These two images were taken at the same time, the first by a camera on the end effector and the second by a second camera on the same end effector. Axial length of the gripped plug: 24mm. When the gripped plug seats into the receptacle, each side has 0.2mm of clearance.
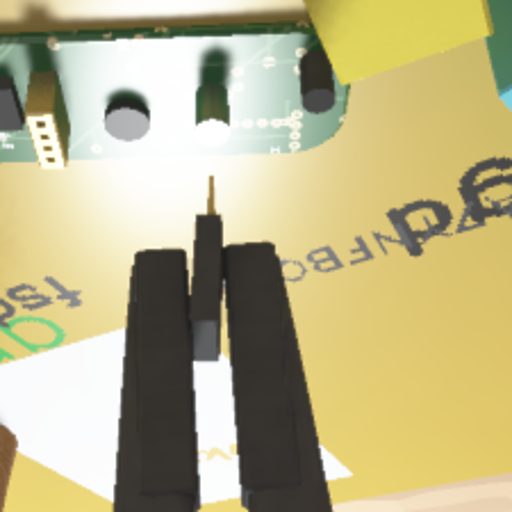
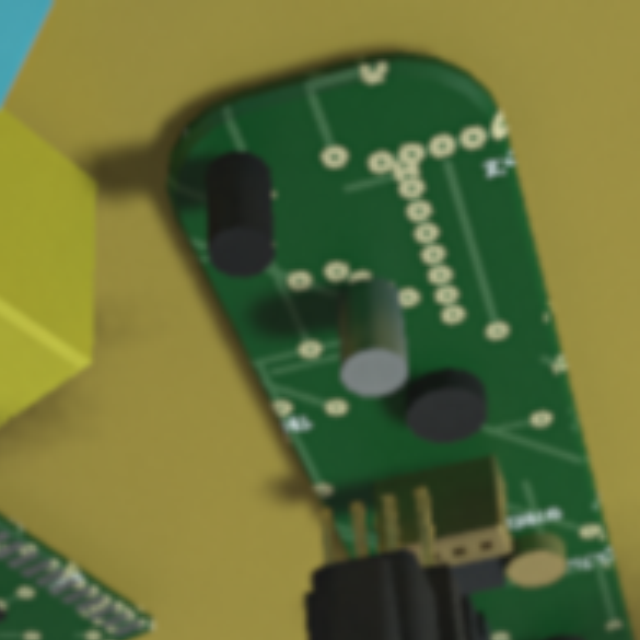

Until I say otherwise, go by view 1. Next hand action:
Tilt the gripped plug's rear end 2.9 degrees right, pivoting on its tip. Move the gripped plug 24.6 mm left and 4.5 mm to the far side. Then guide it straight in.
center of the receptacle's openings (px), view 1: [46, 142]
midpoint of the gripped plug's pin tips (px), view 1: [212, 194]
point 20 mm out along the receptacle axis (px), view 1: [34, 251]
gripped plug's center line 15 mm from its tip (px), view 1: [208, 282]
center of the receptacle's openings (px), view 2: [445, 555]
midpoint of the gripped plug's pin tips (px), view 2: [373, 501]
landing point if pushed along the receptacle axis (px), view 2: [363, 385]
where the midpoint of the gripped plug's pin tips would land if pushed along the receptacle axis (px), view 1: [211, 133]
